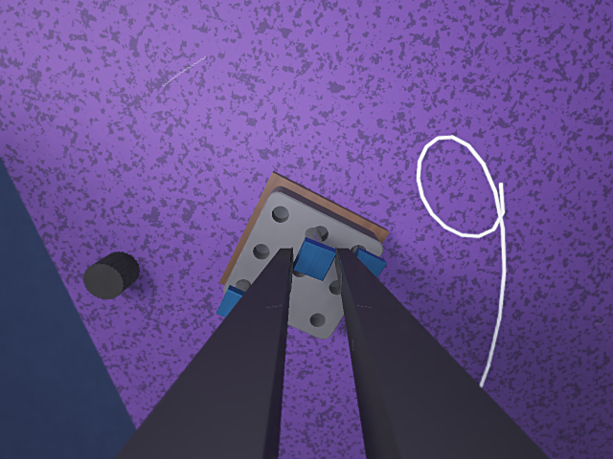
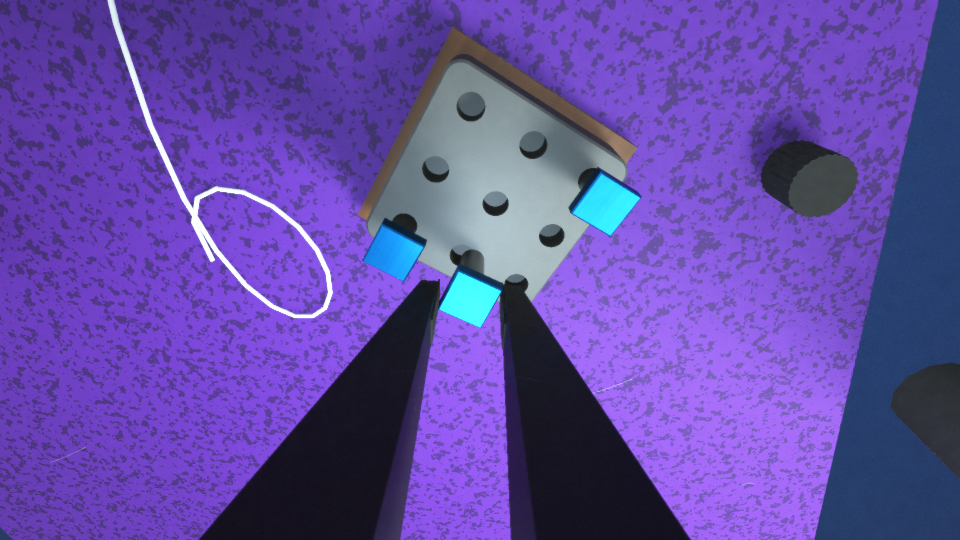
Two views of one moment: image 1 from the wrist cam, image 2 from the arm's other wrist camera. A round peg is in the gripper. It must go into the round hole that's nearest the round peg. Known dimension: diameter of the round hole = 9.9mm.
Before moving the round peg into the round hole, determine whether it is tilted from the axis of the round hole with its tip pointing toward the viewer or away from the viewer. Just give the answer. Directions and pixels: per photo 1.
Toward

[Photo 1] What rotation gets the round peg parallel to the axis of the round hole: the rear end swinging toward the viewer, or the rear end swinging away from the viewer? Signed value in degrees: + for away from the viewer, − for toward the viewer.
-4.5

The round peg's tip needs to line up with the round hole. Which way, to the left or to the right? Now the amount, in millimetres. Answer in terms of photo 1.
Right, 4.1 mm

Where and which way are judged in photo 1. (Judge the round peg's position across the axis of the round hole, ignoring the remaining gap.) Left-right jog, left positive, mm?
-4.1 mm

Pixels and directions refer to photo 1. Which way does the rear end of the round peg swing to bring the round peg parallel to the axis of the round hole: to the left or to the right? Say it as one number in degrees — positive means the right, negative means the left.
0.6

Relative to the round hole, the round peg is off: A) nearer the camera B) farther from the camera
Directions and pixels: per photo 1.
A

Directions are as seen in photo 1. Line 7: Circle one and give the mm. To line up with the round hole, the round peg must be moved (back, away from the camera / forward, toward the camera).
Back, away from the camera, 0.9 mm

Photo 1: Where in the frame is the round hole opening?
[319, 233]

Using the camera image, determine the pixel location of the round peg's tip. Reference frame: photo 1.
[312, 234]

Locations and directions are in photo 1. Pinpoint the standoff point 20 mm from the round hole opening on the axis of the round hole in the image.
[321, 245]

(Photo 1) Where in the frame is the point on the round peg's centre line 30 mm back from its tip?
[314, 257]

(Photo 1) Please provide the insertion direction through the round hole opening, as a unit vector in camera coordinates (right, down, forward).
[-0.01, -0.29, 0.96]

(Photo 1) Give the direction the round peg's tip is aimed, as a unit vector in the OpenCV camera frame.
[-0.01, -0.36, 0.93]

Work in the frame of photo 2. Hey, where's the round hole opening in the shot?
[462, 255]

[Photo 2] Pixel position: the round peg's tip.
[472, 259]

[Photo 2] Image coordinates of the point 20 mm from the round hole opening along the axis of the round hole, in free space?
[459, 280]

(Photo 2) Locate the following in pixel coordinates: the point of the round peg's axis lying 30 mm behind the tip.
[470, 293]

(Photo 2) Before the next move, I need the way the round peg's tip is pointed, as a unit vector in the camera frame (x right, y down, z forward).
[0.01, -0.40, 0.92]

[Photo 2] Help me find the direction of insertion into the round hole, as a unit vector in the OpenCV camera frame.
[0.02, -0.47, 0.88]

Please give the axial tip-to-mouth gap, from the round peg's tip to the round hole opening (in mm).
1.7 mm

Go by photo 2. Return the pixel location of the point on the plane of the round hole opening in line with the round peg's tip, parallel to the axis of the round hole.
[472, 257]

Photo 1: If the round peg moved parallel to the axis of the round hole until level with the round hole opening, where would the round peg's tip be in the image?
[312, 233]

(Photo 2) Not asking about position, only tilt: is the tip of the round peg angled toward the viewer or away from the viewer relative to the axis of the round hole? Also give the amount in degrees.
Away, 4.6°
